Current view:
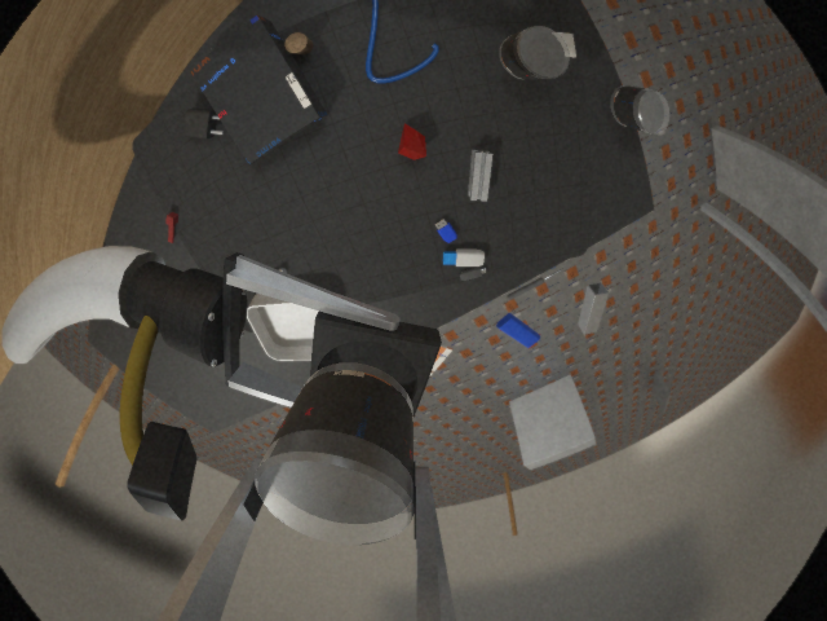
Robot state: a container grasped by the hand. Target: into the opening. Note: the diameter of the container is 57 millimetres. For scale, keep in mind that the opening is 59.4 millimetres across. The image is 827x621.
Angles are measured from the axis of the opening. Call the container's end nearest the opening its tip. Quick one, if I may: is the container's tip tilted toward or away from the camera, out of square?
Away
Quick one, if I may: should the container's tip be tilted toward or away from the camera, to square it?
Toward
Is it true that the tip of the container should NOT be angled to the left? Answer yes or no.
no
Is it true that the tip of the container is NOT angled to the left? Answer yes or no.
yes
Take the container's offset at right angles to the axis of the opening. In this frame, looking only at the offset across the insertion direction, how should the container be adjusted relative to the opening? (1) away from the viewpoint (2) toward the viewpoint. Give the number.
1
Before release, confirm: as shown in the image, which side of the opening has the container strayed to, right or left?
Left
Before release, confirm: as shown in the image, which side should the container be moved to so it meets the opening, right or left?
Right
